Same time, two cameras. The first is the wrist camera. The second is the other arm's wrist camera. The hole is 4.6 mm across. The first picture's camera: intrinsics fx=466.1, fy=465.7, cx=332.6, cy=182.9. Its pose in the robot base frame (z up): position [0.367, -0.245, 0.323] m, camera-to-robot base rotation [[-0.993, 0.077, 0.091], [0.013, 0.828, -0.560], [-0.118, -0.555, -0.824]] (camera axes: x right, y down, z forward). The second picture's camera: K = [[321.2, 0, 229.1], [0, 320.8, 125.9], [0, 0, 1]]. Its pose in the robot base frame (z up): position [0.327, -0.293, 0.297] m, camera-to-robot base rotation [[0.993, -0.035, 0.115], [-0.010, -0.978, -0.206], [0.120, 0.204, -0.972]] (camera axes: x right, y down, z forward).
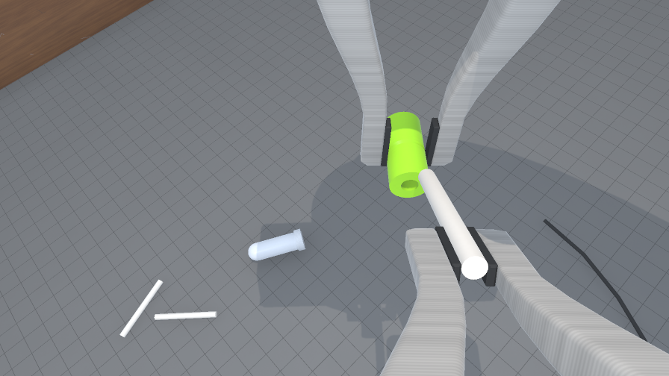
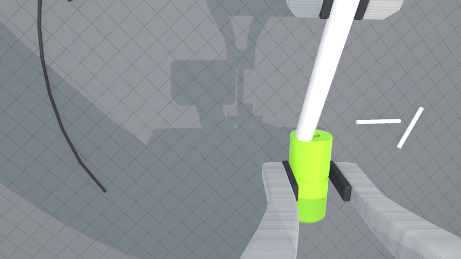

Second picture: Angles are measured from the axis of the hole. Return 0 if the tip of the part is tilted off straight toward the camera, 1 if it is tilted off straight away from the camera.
1
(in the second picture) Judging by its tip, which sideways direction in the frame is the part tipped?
Left
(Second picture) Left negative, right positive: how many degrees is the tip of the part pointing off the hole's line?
-9°
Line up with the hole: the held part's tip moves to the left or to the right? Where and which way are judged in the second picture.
right
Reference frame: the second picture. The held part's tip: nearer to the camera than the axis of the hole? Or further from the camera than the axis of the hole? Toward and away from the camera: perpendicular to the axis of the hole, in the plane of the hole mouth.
nearer
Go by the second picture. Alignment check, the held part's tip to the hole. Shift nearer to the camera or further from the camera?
further
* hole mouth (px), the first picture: (409, 185)
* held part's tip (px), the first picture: (426, 176)
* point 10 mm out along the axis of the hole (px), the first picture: (414, 216)
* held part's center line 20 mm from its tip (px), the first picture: (442, 206)
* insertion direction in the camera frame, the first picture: [0.00, -0.78, 0.63]
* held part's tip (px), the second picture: (304, 134)
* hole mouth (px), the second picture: (311, 134)
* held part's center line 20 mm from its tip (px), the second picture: (324, 69)
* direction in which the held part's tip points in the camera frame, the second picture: [-0.02, 0.66, 0.75]
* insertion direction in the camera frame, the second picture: [0.00, 0.96, 0.29]
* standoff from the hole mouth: 0.0019 m
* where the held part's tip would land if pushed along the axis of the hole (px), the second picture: (303, 142)
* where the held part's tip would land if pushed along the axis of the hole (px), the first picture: (425, 171)
